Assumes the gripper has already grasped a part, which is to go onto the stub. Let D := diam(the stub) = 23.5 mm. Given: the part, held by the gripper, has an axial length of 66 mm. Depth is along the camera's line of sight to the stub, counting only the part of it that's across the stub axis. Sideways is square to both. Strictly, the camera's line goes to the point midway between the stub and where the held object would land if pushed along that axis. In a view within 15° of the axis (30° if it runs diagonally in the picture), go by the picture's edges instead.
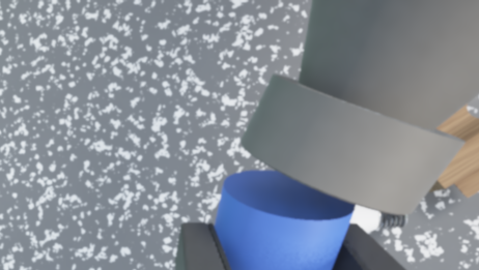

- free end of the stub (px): [286, 192]
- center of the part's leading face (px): [320, 172]
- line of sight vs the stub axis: 69°
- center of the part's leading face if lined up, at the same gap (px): [295, 163]
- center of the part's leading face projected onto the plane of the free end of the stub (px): [310, 202]
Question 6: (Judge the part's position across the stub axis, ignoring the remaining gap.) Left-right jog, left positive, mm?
5 mm
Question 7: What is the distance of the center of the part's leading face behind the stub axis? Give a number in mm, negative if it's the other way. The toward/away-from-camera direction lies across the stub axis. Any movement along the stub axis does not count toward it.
-3
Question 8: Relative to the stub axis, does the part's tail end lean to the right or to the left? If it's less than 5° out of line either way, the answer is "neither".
right
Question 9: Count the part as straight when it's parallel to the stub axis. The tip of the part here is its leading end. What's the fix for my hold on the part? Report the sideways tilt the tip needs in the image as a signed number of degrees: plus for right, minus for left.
13°
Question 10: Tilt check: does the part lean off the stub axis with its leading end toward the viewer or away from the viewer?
toward
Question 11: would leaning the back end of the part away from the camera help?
no
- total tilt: 15°
